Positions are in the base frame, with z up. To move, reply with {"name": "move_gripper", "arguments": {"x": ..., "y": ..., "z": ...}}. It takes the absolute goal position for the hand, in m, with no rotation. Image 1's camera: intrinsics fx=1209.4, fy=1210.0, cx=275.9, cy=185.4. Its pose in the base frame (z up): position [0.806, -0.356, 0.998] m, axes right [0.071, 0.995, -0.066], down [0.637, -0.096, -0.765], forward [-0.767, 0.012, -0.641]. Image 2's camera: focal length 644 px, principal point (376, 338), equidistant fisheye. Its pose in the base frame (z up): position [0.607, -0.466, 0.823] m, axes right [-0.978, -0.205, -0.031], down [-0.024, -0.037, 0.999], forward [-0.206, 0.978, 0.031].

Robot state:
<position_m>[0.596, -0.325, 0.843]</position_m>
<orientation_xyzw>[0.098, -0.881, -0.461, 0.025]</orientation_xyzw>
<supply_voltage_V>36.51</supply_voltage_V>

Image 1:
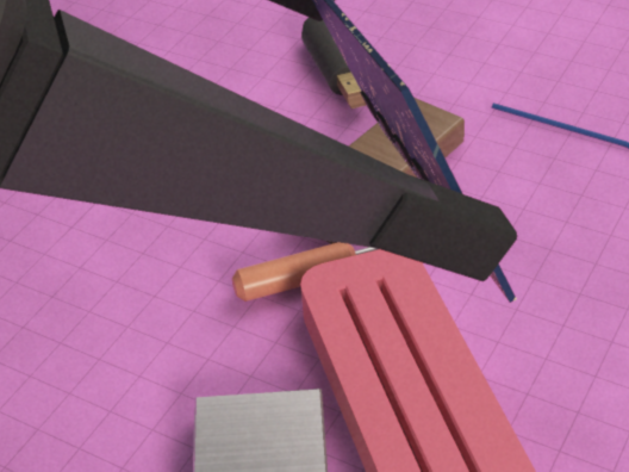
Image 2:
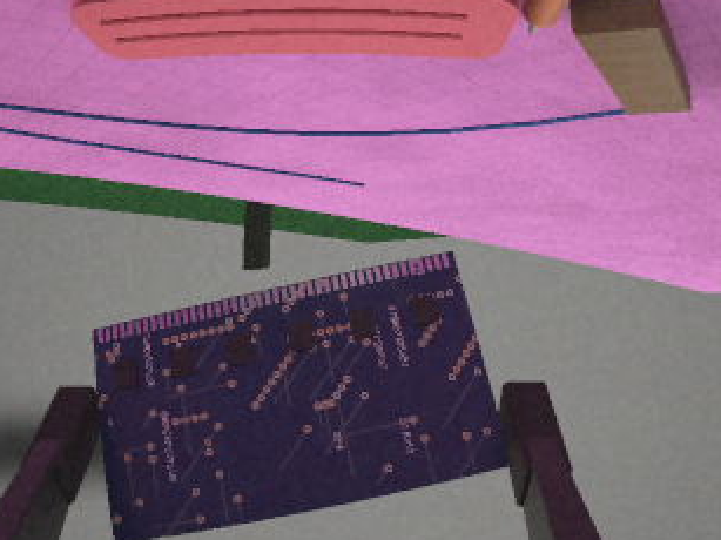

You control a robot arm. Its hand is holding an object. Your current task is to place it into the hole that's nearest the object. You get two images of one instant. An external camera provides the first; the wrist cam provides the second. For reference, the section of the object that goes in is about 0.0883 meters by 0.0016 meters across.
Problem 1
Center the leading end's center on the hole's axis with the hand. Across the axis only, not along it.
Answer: {"name": "move_gripper", "arguments": {"x": 0.596, "y": -0.325, "z": 0.843}}
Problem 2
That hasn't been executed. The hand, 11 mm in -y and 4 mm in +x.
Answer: {"name": "move_gripper", "arguments": {"x": 0.600, "y": -0.336, "z": 0.843}}
